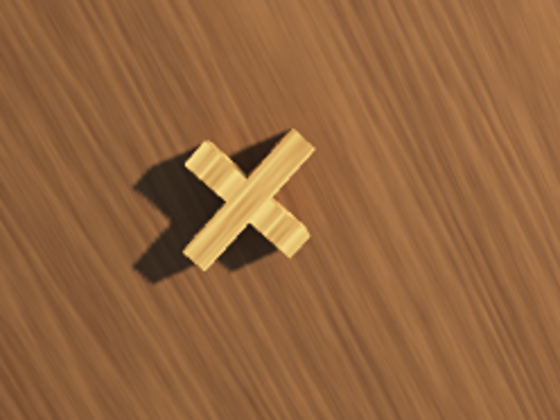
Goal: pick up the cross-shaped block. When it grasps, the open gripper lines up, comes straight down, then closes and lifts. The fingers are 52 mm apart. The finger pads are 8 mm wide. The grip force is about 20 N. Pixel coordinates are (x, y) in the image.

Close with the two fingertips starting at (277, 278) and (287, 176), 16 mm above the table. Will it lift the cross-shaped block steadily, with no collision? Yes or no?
No
